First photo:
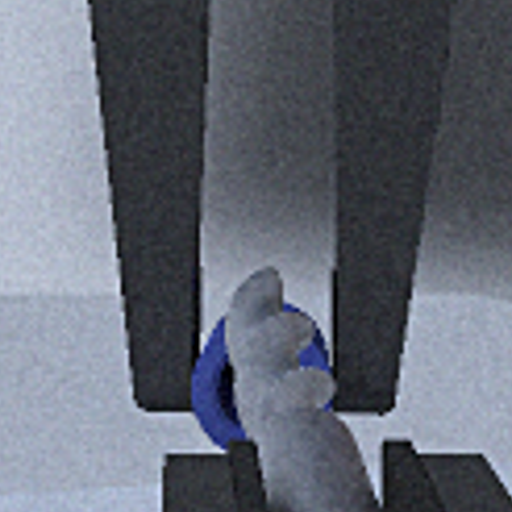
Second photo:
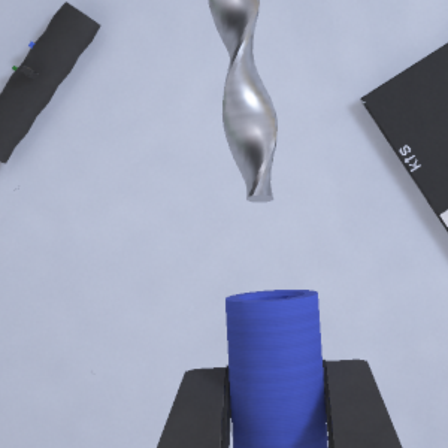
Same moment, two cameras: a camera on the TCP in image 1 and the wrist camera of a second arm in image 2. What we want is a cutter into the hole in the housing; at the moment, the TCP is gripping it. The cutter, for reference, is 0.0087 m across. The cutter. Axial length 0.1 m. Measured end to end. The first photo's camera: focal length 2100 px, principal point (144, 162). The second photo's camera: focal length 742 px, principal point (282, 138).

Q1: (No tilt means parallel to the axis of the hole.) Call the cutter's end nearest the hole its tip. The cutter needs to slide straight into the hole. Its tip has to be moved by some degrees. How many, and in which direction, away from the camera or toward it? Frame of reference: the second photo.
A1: 7.9 degrees, away from the camera.

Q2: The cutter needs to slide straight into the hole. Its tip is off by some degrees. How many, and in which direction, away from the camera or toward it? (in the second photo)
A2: 7.9 degrees, toward the camera.

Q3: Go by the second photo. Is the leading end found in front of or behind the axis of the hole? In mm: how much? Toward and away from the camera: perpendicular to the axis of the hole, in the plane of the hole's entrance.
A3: 10.5 mm in front

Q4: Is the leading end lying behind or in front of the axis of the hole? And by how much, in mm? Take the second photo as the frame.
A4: 10.5 mm in front

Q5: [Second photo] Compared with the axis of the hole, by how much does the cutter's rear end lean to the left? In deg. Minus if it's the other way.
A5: 4.0
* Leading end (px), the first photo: (262, 307)
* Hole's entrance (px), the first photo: (261, 391)
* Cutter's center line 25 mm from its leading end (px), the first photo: (277, 365)
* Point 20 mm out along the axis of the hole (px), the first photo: (257, 414)
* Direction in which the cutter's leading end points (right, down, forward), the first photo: [0.00, -0.14, 0.99]
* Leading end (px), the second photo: (260, 198)
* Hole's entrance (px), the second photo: (271, 295)
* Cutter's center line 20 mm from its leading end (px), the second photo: (244, 77)
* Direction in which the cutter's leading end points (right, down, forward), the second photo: [0.14, 0.97, -0.22]
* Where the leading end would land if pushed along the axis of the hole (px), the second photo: (266, 303)
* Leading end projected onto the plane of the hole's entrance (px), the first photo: (265, 296)

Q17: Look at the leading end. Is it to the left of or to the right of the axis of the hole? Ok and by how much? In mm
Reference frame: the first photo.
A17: 0.5 mm right

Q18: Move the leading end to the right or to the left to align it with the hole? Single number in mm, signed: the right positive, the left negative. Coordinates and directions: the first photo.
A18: -0.5

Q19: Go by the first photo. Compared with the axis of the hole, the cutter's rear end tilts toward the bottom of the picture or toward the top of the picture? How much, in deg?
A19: 7.7° down

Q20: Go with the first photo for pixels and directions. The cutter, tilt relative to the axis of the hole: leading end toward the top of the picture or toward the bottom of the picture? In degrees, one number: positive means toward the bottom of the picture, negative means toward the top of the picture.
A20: -7.7
